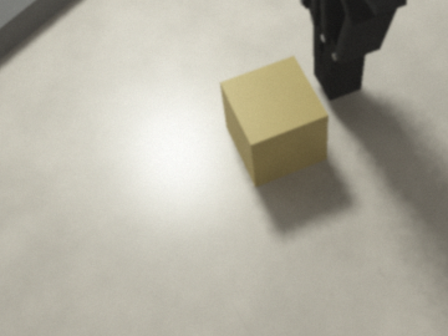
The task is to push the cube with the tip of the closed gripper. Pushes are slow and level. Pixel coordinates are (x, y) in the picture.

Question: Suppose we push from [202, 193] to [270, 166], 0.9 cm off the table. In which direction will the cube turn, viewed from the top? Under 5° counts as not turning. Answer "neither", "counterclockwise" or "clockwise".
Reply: counterclockwise
